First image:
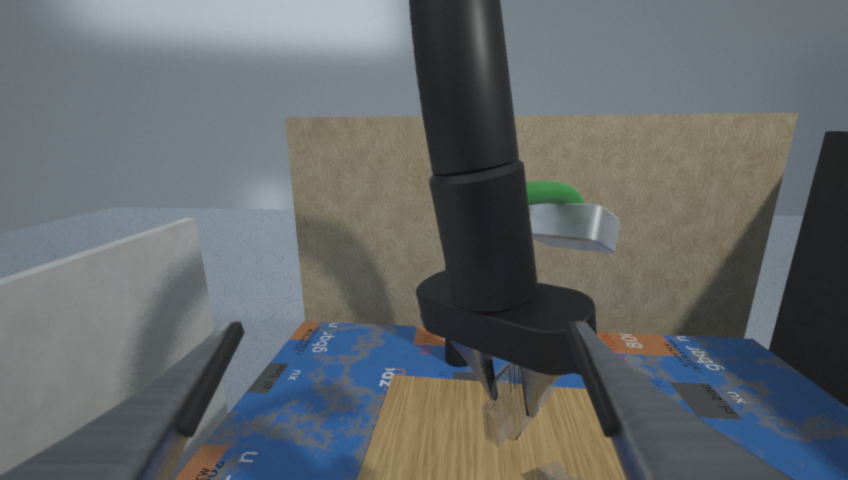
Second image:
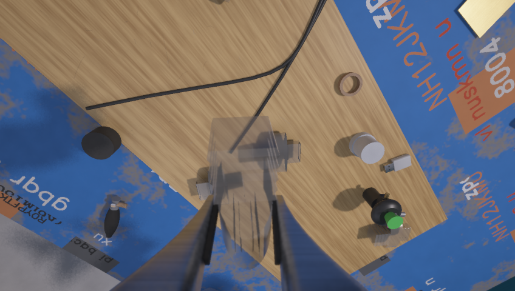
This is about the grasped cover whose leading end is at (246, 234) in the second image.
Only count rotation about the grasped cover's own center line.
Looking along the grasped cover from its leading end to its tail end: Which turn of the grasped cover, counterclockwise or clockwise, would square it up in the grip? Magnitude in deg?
Counterclockwise, 5.4 degrees
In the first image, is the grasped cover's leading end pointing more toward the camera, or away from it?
Toward
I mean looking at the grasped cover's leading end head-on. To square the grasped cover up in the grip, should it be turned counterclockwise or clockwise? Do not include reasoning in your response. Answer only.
Counterclockwise
